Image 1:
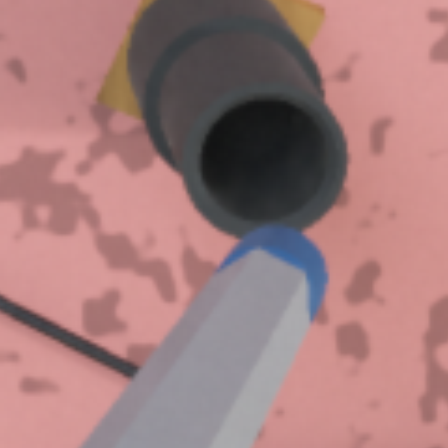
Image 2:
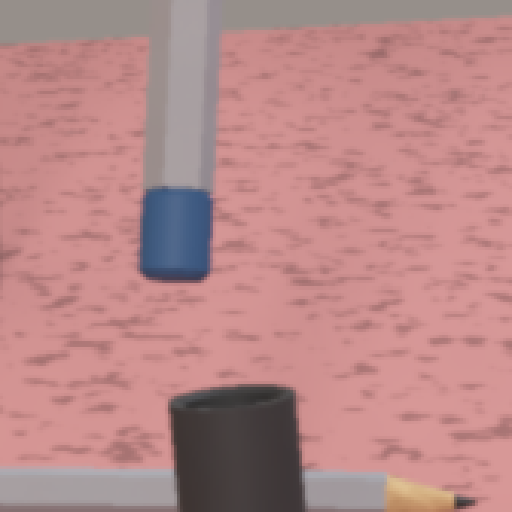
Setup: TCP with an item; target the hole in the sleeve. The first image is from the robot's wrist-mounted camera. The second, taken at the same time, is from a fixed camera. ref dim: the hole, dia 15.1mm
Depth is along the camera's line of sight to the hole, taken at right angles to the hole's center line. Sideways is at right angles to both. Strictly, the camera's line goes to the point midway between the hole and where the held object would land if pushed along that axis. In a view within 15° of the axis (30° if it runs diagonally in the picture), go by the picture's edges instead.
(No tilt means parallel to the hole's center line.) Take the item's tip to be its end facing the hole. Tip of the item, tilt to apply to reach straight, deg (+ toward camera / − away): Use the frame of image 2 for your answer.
-17°
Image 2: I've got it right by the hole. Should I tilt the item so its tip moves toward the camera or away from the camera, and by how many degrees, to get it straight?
Tip away from the camera, 17°
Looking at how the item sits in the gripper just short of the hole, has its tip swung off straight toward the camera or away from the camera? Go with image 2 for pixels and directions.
Its tip has swung 17° toward the camera.
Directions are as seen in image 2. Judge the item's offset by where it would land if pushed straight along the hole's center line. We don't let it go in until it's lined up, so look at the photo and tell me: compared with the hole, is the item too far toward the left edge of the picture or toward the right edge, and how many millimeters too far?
Toward the left edge, 6.9 mm
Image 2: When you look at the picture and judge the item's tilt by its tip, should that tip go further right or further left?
The tip should go further right.
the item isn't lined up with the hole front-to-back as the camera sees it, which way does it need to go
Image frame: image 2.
forward, toward the camera
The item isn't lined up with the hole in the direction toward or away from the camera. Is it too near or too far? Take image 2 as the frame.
Too far
